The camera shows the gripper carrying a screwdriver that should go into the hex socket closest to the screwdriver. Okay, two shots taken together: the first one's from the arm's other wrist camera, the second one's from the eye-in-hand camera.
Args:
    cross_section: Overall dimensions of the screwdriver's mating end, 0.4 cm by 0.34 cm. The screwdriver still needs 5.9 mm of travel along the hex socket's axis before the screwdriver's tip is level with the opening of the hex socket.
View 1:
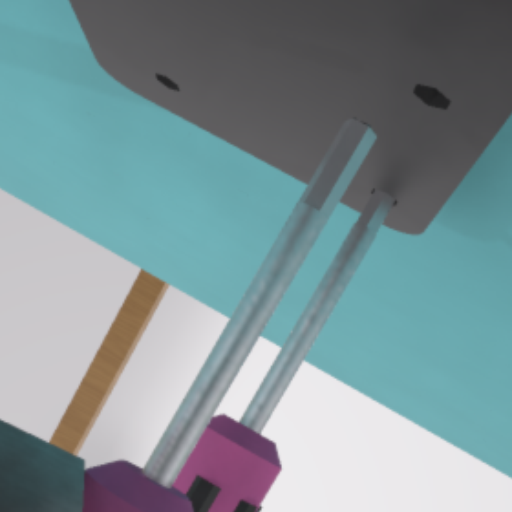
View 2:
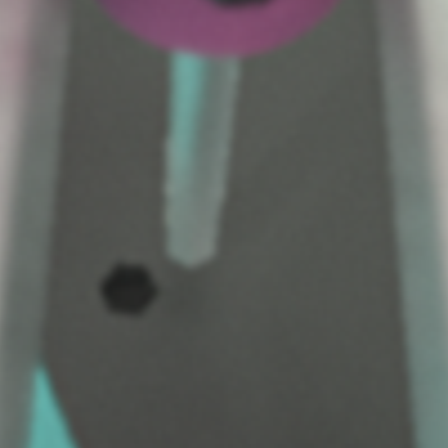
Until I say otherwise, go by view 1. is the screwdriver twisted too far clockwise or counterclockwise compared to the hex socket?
clockwise
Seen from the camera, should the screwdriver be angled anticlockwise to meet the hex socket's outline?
Yes
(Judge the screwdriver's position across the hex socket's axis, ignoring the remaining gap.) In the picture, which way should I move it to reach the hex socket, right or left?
right
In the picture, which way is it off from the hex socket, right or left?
left
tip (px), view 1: x=362, y=127
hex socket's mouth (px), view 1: x=431, y=97
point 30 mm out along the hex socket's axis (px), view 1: x=285, y=349
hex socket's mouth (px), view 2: x=128, y=289
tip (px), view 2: x=190, y=243
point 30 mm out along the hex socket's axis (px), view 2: x=122, y=126
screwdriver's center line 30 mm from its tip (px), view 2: x=205, y=66
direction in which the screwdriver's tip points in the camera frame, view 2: [-0.04, 0.52, 0.85]
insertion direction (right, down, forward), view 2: [-0.03, 0.52, 0.85]
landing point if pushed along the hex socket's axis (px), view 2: x=189, y=271
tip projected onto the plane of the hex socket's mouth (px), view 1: x=391, y=74
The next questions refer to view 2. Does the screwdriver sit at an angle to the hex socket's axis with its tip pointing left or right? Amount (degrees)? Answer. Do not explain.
left, 1°
